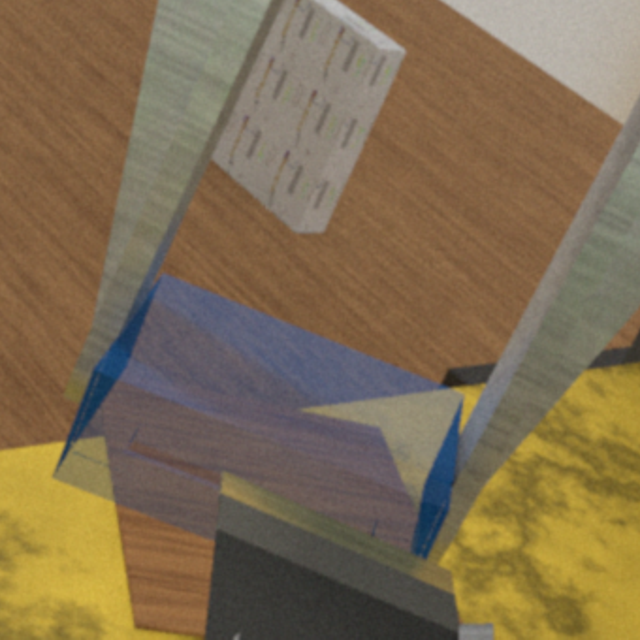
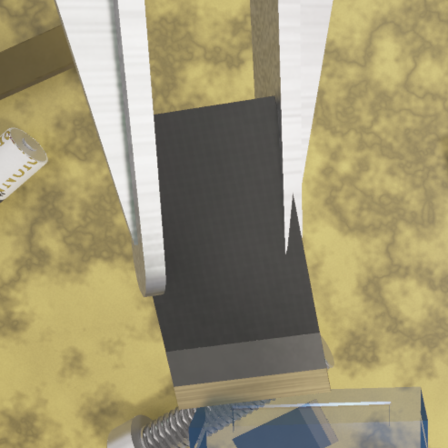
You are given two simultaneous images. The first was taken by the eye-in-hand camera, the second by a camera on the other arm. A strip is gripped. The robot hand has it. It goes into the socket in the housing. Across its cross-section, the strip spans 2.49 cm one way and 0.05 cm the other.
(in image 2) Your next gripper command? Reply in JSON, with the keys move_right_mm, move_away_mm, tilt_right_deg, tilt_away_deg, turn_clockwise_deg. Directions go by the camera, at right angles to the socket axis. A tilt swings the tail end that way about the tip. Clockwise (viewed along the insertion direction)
{"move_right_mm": 9.1, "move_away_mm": 0.8, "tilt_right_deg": 9, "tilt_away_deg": -1, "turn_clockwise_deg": -7}

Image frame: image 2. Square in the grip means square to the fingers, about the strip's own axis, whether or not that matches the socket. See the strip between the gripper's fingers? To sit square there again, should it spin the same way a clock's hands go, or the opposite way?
It should spin the opposite way to a clock's hands, by 31.5°.

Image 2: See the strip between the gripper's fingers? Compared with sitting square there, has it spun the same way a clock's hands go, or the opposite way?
It has spun the same way as a clock's hands, by 31.5°.

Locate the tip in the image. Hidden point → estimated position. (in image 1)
(338, 523)

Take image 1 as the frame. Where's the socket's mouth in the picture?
(250, 494)

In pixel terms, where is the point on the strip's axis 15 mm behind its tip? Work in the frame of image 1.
(341, 617)

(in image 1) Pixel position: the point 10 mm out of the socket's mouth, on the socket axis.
(229, 546)

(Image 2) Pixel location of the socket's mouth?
(311, 405)

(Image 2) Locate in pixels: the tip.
(254, 400)

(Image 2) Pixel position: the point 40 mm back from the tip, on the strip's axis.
(201, 153)

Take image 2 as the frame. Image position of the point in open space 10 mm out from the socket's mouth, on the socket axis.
(310, 348)

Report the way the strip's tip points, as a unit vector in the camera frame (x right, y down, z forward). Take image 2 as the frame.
[0.15, 0.97, 0.21]

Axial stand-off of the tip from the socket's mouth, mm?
2.1 mm

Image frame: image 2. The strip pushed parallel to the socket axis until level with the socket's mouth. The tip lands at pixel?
(255, 412)

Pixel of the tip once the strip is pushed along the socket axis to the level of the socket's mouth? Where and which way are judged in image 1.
(341, 513)

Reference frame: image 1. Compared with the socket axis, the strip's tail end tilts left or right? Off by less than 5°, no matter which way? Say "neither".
Right

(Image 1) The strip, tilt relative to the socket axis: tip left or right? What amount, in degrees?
Left, 9.1°
